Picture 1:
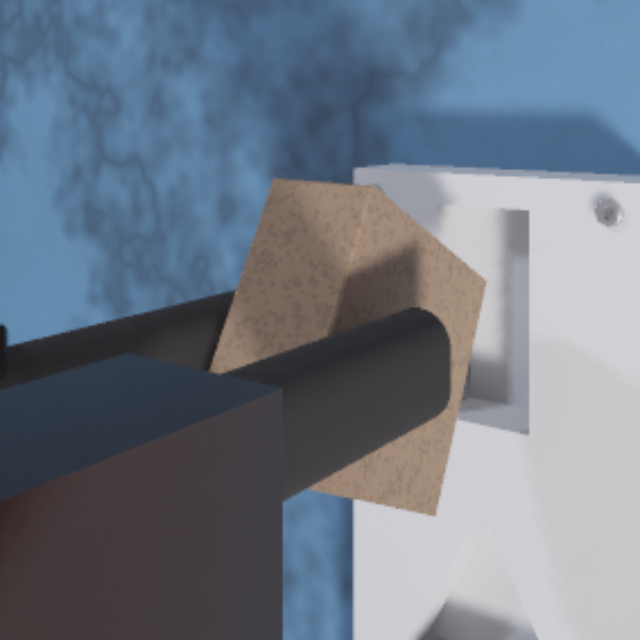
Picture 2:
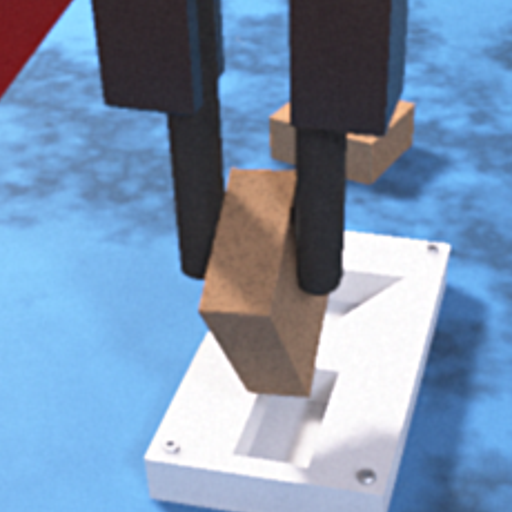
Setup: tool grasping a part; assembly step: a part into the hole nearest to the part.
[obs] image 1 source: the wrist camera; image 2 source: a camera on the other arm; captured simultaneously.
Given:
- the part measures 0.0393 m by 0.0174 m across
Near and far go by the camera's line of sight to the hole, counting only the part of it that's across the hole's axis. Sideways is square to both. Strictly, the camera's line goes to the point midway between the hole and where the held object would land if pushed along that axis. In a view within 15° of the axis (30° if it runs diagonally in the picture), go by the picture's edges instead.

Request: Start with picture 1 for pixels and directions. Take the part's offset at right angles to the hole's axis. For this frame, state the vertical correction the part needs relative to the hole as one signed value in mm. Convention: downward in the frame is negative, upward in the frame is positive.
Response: +6.7 mm
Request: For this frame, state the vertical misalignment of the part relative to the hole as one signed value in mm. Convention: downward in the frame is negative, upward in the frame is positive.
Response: -6.7 mm
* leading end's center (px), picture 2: (291, 330)
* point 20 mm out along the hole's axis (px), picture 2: (287, 353)
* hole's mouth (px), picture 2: (288, 411)
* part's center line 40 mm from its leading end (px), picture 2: (254, 251)
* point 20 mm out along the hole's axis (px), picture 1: (424, 339)
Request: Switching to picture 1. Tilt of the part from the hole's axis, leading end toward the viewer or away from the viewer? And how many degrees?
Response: away, 19 degrees
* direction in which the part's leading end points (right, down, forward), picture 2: [0.18, 0.34, 0.92]
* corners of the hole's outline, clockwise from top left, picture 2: (270, 360), (340, 370), (307, 467), (230, 455)
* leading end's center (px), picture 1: (418, 384)
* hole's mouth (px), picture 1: (481, 316)
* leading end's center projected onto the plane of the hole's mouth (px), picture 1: (483, 353)
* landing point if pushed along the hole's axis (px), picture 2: (292, 395)
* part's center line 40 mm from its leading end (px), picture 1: (299, 326)
